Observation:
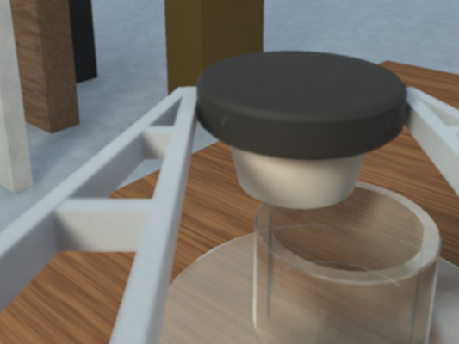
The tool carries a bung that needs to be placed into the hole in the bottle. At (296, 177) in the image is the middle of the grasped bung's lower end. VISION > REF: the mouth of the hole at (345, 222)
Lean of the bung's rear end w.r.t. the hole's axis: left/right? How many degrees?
0 deg
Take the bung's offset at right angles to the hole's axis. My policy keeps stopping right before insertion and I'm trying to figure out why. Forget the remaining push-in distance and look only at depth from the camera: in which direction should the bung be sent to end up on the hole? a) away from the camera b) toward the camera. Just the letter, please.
b
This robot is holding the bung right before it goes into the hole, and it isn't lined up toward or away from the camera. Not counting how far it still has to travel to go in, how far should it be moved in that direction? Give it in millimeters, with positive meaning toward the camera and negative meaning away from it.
+10 mm
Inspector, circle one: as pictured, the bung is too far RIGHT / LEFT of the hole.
Left
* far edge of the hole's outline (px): (344, 185)
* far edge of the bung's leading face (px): (299, 152)
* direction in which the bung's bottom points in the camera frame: [0.00, 0.95, 0.32]
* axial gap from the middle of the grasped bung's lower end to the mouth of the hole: 4 mm
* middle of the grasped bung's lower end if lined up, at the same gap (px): (346, 204)
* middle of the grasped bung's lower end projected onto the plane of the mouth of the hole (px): (295, 194)
